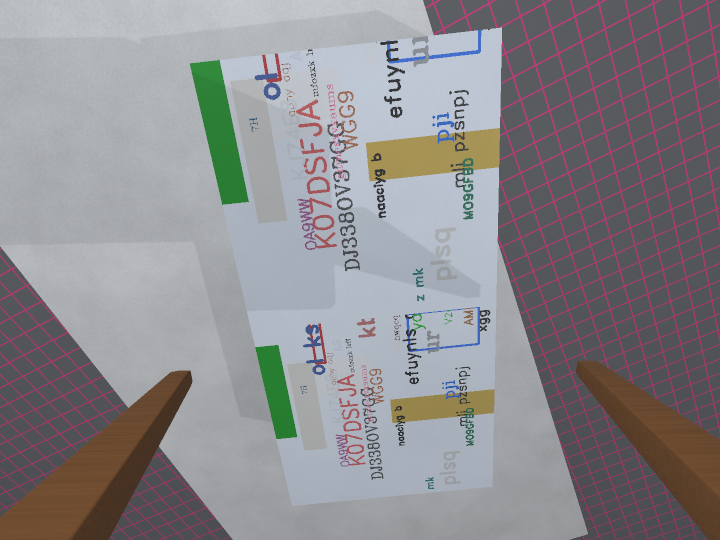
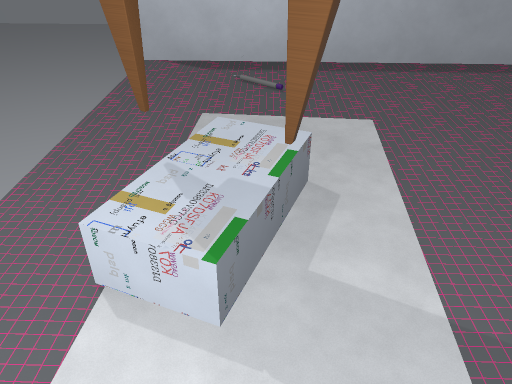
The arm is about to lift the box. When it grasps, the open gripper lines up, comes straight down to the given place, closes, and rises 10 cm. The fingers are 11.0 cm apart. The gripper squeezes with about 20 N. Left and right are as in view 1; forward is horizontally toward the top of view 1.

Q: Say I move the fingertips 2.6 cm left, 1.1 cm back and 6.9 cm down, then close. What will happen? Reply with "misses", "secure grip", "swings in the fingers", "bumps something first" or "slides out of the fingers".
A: bumps something first
